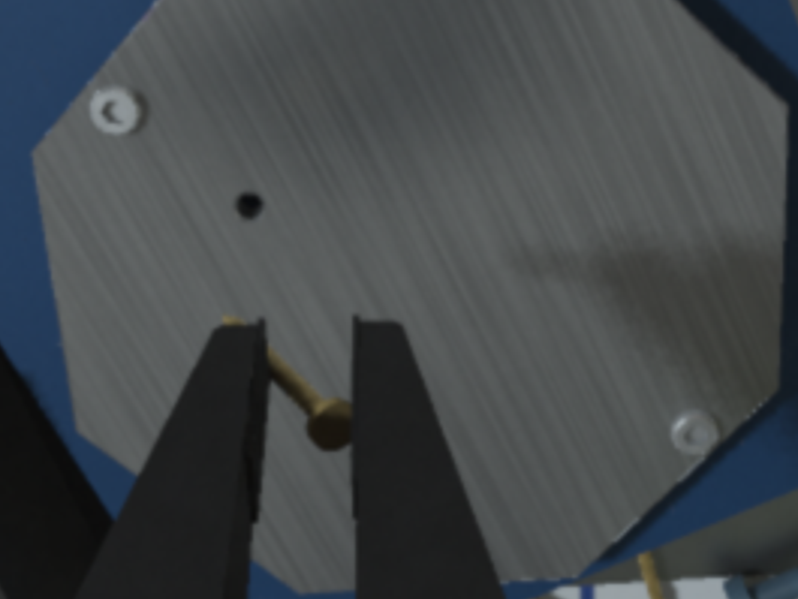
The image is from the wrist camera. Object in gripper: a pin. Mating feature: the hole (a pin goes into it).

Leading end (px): (223, 315)
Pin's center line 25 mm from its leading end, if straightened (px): (195, 429)
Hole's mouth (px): (249, 207)
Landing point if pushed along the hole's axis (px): (255, 187)
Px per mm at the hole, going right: 7.9

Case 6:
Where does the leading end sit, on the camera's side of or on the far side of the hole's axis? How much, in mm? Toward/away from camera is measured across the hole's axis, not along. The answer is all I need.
Camera's side, 2.8 mm

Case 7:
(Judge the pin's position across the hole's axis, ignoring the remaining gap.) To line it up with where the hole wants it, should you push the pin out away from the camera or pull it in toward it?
Push out

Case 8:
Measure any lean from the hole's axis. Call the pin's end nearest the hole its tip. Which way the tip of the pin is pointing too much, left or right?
It points too much to the left.

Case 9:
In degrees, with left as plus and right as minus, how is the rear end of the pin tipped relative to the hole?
-26°
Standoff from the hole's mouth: 41.6 mm
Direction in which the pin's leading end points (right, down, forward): [-0.47, -0.36, 0.81]
